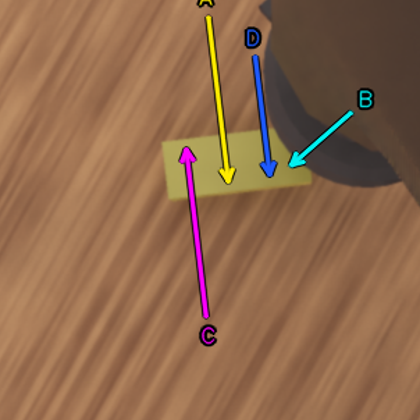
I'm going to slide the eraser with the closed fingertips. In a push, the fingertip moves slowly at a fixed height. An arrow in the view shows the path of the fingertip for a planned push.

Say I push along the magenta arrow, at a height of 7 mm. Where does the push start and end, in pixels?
From [206, 316] to [186, 149]

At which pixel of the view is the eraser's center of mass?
[237, 163]

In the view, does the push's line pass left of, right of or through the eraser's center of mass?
Left of it

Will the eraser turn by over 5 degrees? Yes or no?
Yes
